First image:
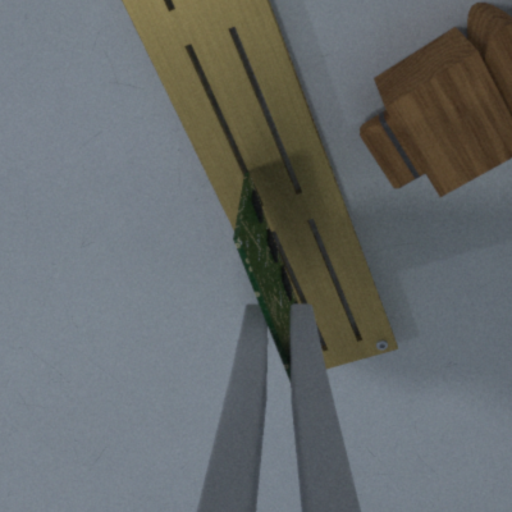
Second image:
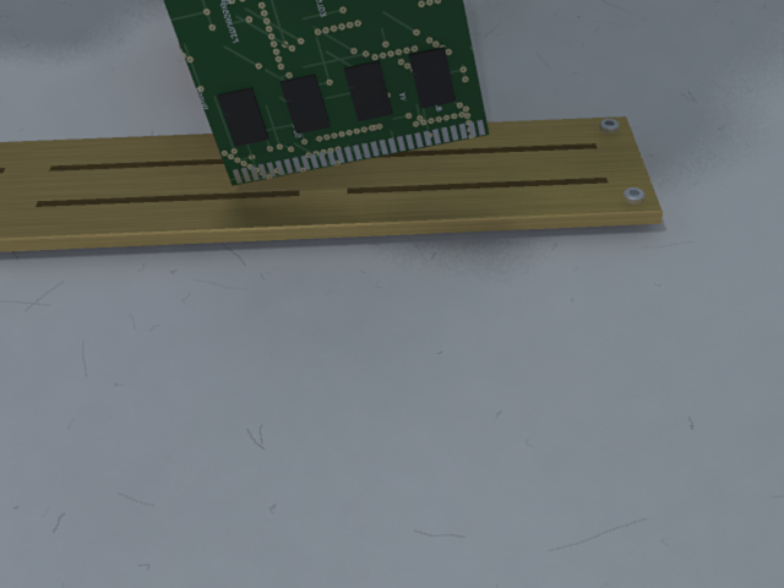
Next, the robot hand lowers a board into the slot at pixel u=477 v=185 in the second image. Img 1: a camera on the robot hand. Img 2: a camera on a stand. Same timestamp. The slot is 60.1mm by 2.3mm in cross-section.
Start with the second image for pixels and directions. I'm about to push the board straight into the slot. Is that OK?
Not yet. Tilt the board's tail end 11.3° right and 4.5° towards the camera, pivoting on its leading end. Shift the board 26.9 mm right and 0.7 mm away from the camera. Then slide it straight in.
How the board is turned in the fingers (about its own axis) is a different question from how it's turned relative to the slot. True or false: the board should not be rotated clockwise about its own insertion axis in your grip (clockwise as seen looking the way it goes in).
False
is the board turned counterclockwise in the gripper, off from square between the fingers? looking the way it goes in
yes
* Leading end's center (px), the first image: (276, 250)
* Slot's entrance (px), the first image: (300, 294)
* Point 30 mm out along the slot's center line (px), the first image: (302, 346)
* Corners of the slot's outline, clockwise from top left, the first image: (269, 233), (275, 231), (328, 349), (322, 350)
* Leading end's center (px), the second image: (358, 159)
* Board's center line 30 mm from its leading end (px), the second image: (323, 35)
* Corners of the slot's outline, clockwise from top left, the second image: (348, 188), (605, 177), (607, 183), (348, 193)
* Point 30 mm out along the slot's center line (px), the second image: (480, 68)
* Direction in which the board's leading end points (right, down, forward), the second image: [0.22, 0.78, 0.58]
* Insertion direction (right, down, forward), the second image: [0.02, 0.75, 0.66]
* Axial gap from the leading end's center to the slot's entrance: 8.2 mm
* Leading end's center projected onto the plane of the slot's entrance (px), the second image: (360, 189)
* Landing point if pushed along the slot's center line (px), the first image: (276, 238)
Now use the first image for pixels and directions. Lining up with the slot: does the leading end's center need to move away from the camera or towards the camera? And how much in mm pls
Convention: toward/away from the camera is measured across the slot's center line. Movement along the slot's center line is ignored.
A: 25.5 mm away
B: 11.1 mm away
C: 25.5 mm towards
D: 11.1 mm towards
A
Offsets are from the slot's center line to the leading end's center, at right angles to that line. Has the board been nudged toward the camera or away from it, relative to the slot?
Toward it
